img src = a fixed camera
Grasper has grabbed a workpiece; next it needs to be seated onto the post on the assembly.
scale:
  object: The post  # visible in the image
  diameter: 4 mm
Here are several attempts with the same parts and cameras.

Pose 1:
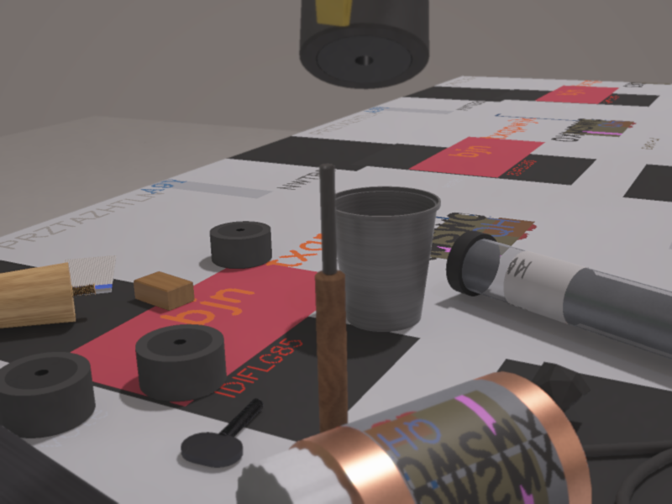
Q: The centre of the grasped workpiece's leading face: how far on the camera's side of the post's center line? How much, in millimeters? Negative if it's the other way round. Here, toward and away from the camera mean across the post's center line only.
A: -19.0
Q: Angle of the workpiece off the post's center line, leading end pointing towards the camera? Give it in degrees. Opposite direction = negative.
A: +35
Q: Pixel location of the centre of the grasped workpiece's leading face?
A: [364, 60]

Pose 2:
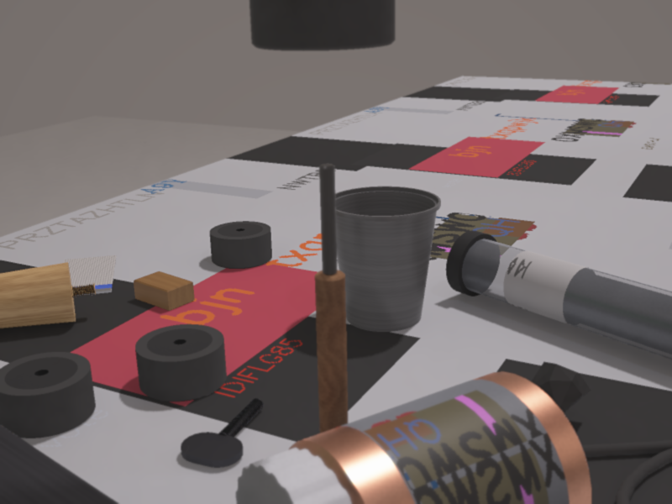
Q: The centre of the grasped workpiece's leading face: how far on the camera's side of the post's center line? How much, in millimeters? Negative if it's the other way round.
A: 0.0
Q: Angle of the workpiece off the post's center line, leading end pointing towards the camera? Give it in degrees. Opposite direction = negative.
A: 0
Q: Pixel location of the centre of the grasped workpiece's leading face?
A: [323, 44]

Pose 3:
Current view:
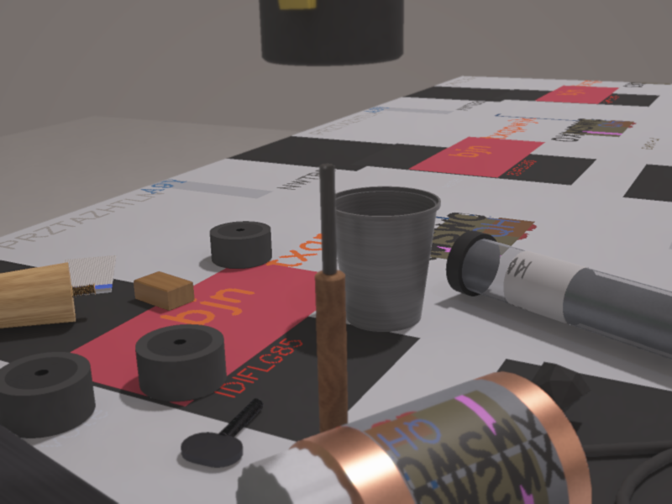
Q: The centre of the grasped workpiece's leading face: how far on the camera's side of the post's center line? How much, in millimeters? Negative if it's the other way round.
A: -1.6
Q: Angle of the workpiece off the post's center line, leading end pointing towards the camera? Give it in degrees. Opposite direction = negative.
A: 0
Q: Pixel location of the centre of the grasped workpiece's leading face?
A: [332, 58]

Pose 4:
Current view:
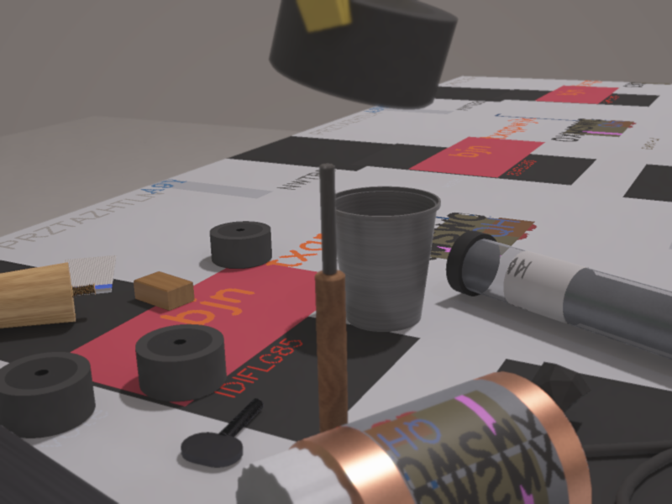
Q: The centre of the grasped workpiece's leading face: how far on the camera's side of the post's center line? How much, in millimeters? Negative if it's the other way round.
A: +34.0
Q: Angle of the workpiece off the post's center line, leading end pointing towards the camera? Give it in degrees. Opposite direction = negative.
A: -5
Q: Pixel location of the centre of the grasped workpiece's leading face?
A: [351, 82]

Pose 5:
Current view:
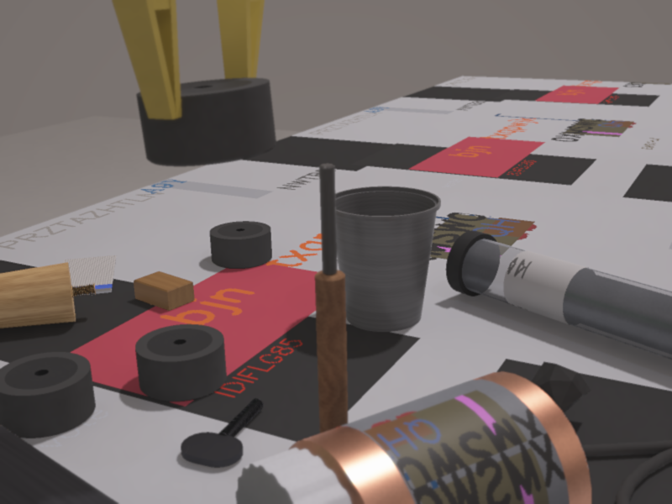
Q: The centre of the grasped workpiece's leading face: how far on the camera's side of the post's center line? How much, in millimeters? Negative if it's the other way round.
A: -15.2
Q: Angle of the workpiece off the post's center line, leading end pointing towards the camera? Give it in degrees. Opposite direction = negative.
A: +1
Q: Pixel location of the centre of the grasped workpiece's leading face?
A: [212, 152]

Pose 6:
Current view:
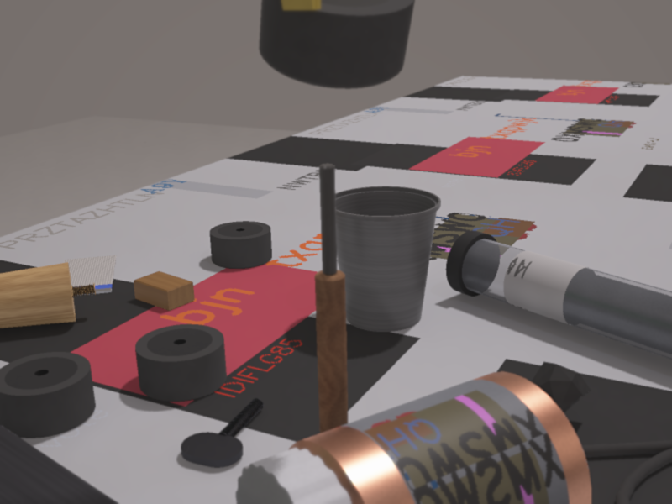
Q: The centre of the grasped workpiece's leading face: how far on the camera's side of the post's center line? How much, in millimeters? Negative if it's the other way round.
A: +3.7
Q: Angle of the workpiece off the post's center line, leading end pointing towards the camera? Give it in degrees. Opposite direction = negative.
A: -19
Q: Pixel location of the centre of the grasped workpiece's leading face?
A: [331, 56]

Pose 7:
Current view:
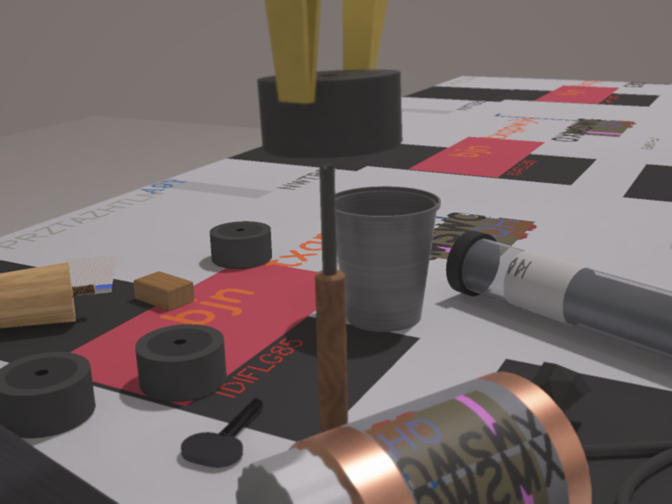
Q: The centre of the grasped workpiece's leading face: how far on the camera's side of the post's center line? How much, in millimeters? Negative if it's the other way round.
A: +3.2
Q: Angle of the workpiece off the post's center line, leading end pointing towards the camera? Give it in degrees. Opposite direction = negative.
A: +3
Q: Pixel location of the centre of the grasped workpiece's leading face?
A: [332, 146]

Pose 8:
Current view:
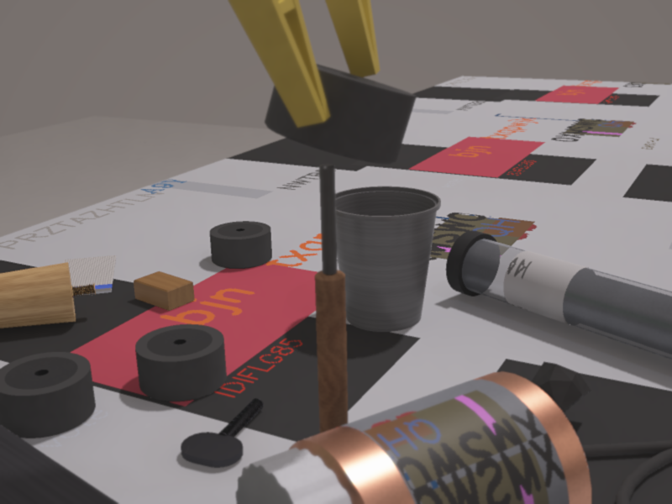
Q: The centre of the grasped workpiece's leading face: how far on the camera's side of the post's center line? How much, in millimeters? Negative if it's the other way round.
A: -0.7
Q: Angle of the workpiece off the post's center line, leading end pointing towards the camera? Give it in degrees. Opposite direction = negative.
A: +4
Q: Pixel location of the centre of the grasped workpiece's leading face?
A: [330, 143]
